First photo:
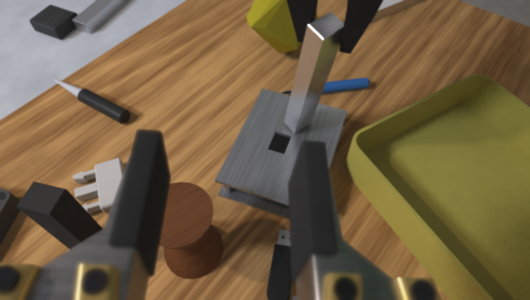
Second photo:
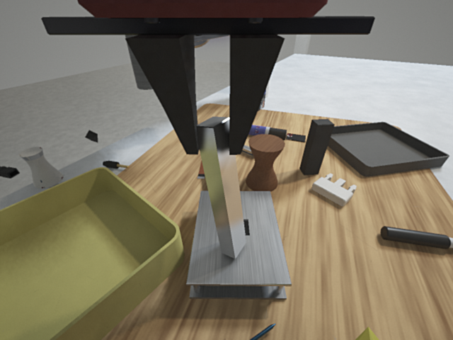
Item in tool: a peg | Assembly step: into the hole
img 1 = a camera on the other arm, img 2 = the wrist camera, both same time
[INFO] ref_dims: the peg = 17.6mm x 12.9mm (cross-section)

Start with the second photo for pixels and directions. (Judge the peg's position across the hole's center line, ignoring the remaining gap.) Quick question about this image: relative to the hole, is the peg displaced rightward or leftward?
It's displaced leftward.

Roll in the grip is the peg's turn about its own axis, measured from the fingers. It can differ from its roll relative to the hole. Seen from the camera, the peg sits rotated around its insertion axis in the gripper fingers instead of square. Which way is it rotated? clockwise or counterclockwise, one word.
clockwise

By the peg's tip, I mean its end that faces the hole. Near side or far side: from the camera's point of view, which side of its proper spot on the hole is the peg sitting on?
Near side

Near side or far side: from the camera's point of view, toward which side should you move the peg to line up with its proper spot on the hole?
Far side

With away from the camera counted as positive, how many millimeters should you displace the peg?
22.8 mm

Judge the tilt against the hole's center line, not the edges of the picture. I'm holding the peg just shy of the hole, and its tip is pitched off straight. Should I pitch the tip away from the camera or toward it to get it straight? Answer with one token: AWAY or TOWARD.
AWAY

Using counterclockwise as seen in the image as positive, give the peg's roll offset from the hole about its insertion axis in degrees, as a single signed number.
-32

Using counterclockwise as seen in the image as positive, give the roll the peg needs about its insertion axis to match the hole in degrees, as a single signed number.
32

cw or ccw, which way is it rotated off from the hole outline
cw

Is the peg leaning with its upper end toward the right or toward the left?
Its upper end is leaning toward the left.

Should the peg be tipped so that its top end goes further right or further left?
right
